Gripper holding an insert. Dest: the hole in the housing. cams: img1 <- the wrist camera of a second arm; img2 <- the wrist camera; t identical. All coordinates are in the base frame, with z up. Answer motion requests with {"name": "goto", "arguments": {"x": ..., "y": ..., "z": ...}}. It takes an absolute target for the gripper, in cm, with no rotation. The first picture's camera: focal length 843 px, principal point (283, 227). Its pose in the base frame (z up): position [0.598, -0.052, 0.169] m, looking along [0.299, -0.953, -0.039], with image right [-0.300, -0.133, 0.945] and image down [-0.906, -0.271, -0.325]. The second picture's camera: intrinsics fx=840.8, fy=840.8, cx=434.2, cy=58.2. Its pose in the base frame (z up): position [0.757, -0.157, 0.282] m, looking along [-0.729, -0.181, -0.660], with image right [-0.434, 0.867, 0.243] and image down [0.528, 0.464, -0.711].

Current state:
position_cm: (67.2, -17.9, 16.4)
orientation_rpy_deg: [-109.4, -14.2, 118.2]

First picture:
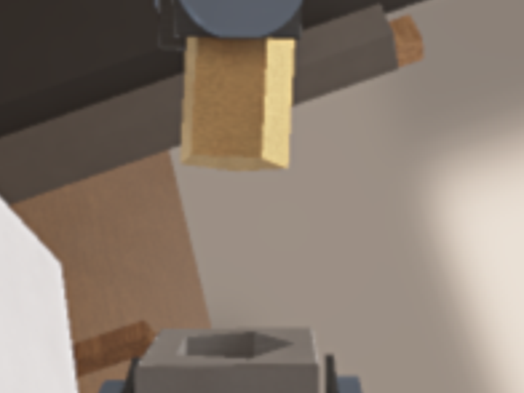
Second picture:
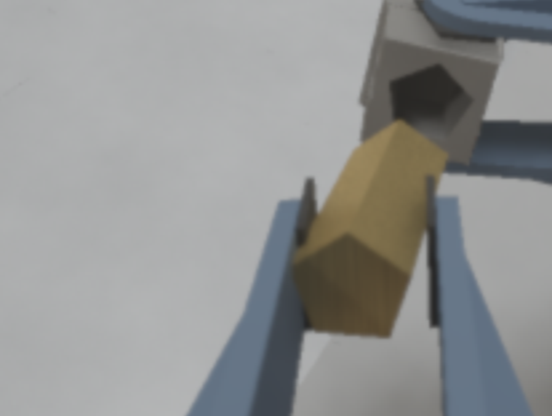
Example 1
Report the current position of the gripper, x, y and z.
(67.2, -17.9, 16.4)

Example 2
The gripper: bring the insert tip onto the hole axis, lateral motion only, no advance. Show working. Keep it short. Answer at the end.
Now at (67.2, -17.9, 16.4)
Move by (-0.2, 0.5, 0.0)
x: 67.2 - 0.2 = 67.0
y: -17.9 + 0.5 = -17.4
z: 16.4 + 0.0 = 16.4
Answer: {"name": "goto", "arguments": {"x": 67.0, "y": -17.4, "z": 16.4}}
